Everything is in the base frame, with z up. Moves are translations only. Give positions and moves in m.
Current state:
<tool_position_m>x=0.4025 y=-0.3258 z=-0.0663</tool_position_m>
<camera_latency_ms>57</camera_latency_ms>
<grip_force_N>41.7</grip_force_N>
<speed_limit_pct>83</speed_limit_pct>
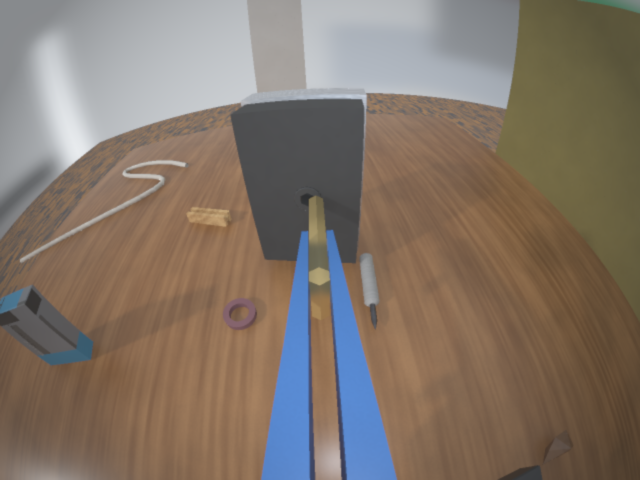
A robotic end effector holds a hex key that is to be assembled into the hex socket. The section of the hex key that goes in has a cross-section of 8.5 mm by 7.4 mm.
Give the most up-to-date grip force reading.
41.7 N
